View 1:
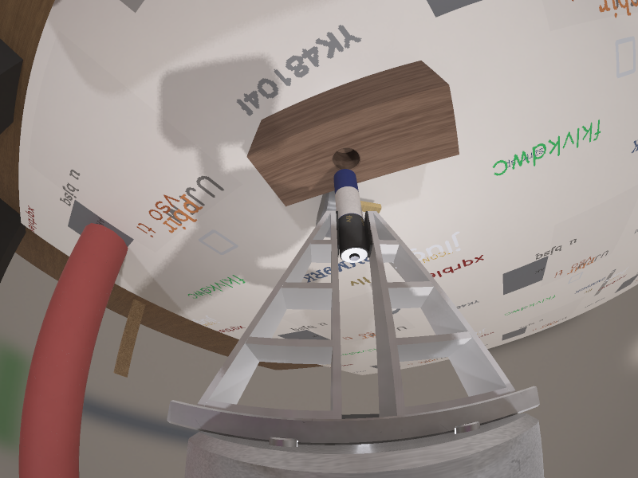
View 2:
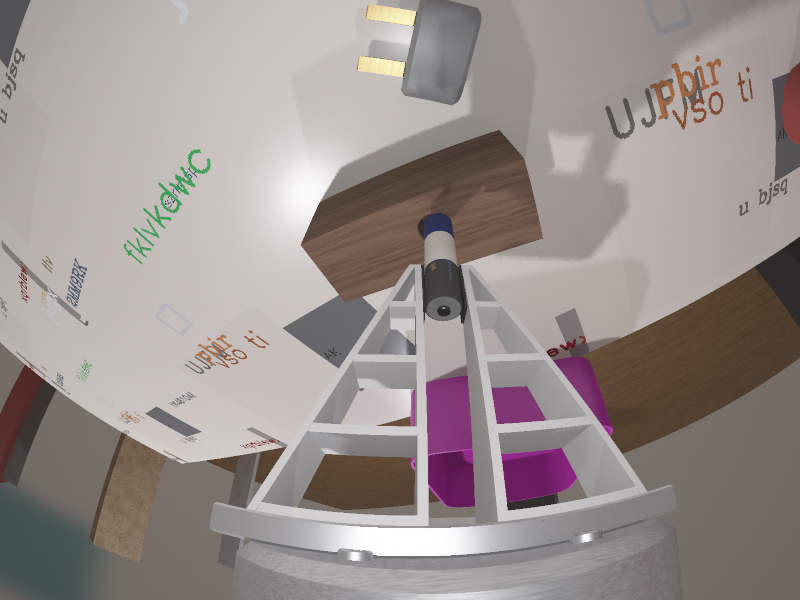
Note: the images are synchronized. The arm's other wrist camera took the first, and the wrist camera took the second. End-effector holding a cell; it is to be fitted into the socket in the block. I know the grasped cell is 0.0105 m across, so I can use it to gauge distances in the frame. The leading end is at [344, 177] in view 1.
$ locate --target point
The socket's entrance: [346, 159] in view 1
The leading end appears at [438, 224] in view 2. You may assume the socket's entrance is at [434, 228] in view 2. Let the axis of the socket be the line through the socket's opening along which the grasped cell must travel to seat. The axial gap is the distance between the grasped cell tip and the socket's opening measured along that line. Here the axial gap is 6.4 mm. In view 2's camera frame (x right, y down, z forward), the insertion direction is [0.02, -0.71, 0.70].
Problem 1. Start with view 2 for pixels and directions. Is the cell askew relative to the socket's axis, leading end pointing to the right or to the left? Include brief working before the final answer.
Leading end at [438, 224]
30 mm back along its center line: [441, 276]
If it were straight, that would be at [444, 276]
The difference has a component of 3.1 px to the left
At about 3.28 px/mm, that's 3.1 / 3.28 = 0.9 mm
Its back end leans asin(0.9 / 30) = 2° that way, so its leading end points to the right
Final answer: right
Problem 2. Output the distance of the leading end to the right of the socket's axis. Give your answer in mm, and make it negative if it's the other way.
1.7
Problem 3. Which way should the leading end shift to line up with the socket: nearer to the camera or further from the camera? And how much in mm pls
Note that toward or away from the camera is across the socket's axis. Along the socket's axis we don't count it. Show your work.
View 2: leading end at [438, 224], socket at [434, 228]
View 1: leading end at [344, 177], socket at [346, 159]
Let g be the gap along the axis, d the offset away from view 2's camera, and s the offset to the right in view 2
s ≈ 1.7 mm
In view 2 it looks -1.2 mm out along the axis: 0.53 g + 0.85 d - 0.01 s = -1.2
In view 1 it looks 8.1 mm out along the axis: 0.58 g - 0.81 d + 0.02 s = 8.1
Solving: g = 6.4 mm, d = -5.4 mm
Final answer: 5.4 mm further
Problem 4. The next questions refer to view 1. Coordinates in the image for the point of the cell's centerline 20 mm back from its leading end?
[348, 207]
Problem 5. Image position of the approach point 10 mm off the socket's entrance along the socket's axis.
[347, 172]
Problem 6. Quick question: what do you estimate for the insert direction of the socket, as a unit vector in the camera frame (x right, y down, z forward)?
[0.02, -0.80, 0.60]
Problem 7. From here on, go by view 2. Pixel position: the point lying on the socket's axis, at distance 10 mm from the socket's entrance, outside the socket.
[435, 242]
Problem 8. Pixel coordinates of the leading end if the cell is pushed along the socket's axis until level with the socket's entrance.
[436, 216]
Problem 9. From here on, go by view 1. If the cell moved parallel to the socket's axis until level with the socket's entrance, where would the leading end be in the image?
[344, 169]
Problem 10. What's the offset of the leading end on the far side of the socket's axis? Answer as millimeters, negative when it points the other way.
5.4
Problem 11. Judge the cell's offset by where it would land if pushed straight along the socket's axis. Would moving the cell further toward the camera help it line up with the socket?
Yes
